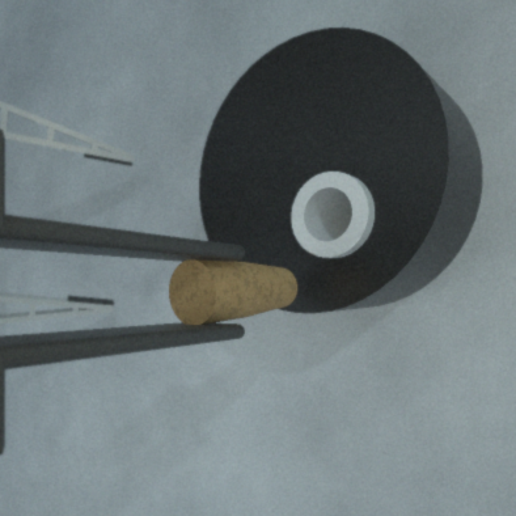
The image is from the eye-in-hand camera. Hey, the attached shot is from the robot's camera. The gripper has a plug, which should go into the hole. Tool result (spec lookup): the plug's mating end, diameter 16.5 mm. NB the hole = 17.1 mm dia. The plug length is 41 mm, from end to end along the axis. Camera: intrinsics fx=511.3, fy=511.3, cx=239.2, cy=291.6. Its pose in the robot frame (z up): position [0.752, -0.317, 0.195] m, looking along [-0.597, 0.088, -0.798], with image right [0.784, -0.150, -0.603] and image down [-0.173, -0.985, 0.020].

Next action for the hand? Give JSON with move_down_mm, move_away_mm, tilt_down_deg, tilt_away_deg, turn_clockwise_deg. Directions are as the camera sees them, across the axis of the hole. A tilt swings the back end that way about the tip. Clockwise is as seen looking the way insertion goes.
{"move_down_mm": -24.5, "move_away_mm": -10.7, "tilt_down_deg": -2, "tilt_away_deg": -2, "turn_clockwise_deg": 0}

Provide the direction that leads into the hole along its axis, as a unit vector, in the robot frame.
[0.00, 0.00, -1.00]

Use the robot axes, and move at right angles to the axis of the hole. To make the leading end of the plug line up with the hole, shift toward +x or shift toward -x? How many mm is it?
17.3 mm +x

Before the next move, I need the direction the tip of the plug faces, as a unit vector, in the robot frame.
[0.05, 0.01, -1.00]

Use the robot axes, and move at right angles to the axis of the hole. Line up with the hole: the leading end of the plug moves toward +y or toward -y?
+y

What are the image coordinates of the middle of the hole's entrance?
x=327, y=214

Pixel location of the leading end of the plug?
x=280, y=287

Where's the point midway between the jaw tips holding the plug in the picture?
x=216, y=292

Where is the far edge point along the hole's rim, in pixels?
x=304, y=213

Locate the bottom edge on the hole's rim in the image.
x=324, y=241

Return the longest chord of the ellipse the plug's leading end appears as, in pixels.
39

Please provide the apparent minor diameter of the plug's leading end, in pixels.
32

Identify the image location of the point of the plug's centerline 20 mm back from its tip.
x=241, y=289

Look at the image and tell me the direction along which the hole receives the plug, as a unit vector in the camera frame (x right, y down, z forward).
[0.60, -0.02, 0.80]

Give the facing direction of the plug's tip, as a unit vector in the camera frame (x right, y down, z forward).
[0.64, -0.04, 0.77]

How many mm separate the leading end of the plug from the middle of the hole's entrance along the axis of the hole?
6.6 mm

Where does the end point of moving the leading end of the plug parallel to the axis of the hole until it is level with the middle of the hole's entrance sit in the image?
x=291, y=287
